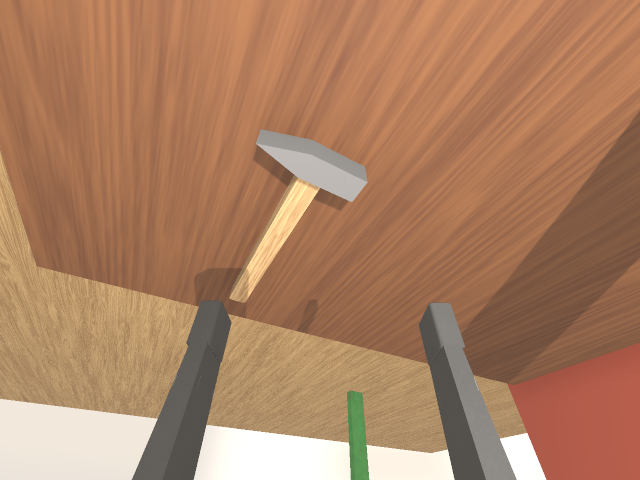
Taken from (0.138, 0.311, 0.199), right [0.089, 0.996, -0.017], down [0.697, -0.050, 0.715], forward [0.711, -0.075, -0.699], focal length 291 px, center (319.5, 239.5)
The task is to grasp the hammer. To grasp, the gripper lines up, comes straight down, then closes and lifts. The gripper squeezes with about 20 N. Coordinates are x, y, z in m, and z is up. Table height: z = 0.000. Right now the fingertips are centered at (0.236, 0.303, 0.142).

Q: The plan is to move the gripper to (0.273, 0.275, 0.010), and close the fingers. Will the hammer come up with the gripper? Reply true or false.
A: false
